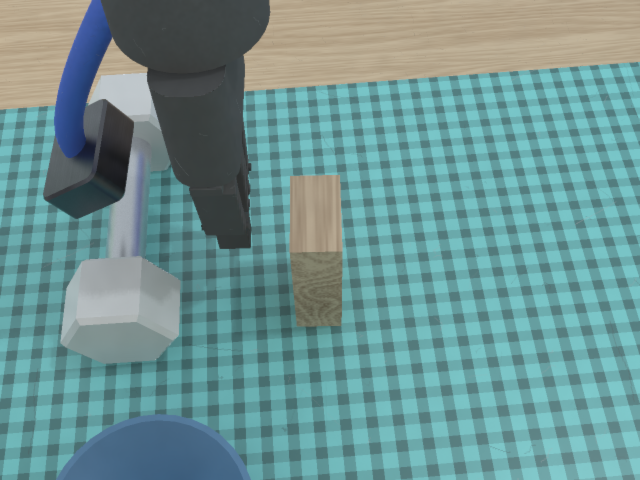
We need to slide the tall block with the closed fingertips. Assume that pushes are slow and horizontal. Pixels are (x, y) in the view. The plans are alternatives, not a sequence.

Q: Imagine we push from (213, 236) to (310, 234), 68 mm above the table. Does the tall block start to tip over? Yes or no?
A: Yes

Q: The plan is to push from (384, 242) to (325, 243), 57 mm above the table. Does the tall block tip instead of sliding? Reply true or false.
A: true
